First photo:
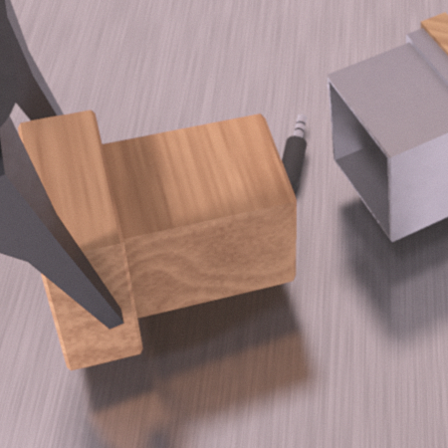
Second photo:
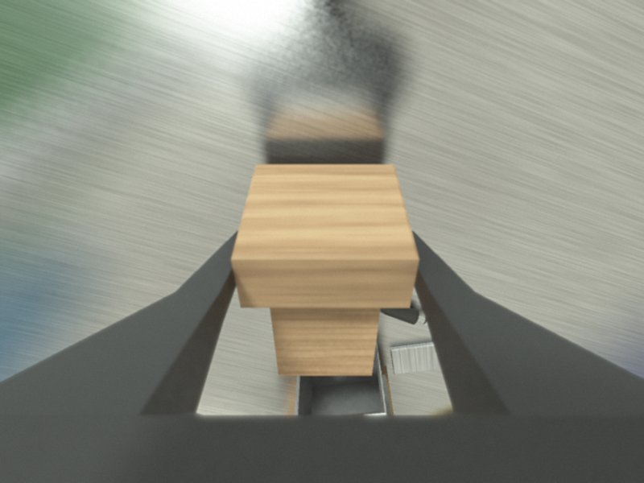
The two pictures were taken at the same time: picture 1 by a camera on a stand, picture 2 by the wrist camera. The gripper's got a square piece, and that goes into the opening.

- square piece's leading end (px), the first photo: [280, 196]
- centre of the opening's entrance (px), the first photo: [359, 159]
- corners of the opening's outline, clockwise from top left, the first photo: [329, 80], [387, 158], [389, 236], [335, 160]
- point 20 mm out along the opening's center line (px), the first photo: [305, 182]
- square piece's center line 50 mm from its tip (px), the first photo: [123, 230]
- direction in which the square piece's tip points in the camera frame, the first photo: [0.95, -0.19, 0.26]
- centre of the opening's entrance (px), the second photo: [338, 379]
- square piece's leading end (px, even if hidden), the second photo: [325, 339]
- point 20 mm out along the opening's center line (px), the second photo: [331, 352]
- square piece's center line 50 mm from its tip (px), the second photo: [325, 257]
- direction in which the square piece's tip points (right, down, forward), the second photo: [0.00, 0.77, 0.64]
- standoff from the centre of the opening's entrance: 29.5 mm
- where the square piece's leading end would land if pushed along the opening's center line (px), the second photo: [335, 379]
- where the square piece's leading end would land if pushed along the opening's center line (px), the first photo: [361, 162]

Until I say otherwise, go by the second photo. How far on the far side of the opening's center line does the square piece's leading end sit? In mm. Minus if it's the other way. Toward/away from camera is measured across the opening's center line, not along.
0.3

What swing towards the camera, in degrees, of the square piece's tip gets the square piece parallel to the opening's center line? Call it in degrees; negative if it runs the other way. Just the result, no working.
6.8

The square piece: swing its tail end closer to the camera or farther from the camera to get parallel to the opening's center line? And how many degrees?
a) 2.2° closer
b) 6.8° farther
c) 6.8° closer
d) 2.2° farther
b

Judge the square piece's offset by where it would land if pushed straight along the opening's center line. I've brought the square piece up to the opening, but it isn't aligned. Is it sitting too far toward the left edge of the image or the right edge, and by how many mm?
The left edge, 1.5 mm

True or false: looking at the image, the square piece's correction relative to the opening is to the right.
True

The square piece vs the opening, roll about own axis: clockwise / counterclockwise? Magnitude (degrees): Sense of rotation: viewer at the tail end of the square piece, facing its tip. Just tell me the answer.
clockwise, 0.4°

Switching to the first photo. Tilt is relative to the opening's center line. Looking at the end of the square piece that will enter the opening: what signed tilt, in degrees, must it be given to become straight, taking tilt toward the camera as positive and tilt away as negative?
-2.2°

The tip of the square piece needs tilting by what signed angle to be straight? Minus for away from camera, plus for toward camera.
-2.2°
